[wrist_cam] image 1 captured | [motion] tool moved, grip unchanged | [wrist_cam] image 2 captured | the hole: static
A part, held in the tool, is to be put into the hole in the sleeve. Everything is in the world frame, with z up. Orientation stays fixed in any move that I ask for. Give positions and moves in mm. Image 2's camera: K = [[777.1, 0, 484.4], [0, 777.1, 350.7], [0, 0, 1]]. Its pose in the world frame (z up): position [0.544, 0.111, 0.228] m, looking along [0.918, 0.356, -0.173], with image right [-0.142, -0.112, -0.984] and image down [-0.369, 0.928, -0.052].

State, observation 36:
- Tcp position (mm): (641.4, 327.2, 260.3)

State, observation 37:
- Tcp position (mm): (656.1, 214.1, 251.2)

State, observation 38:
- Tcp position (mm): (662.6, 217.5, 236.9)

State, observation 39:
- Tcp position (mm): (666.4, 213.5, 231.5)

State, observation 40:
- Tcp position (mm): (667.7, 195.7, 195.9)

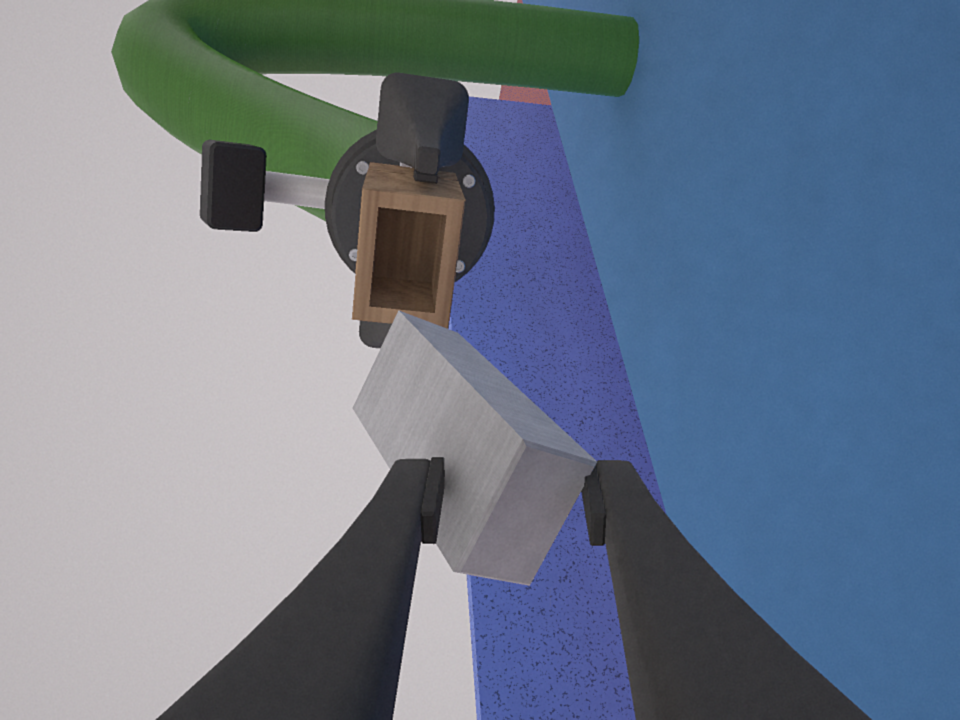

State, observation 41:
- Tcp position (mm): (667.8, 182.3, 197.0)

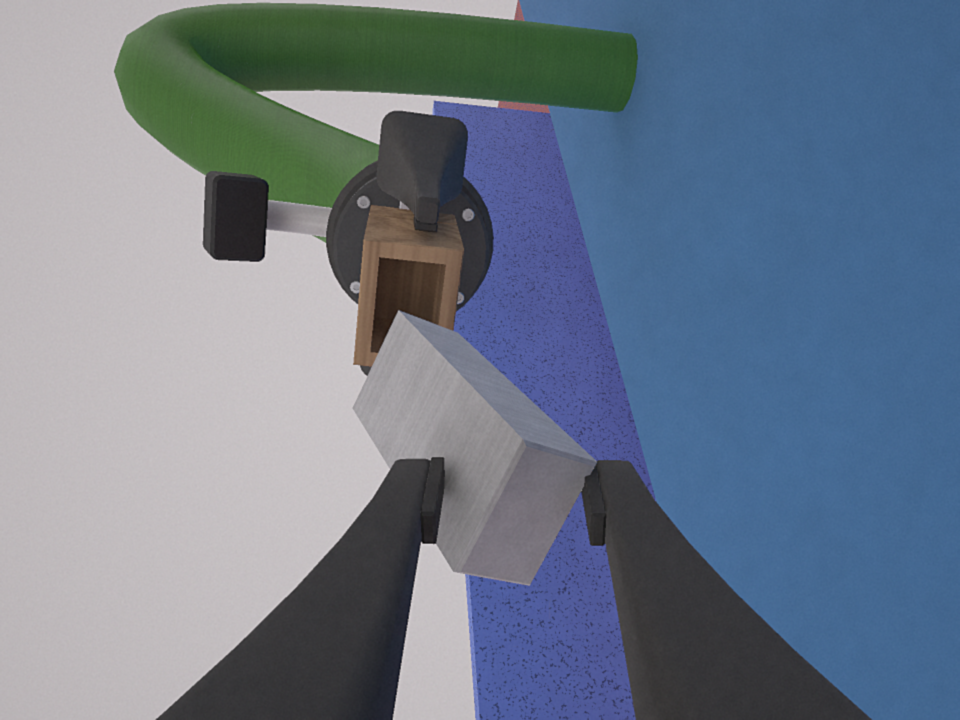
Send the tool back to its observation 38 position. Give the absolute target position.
(662.6, 217.5, 236.9)
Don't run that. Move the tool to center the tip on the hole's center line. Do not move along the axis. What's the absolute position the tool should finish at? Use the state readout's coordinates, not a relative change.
(667.8, 176.2, 196.7)
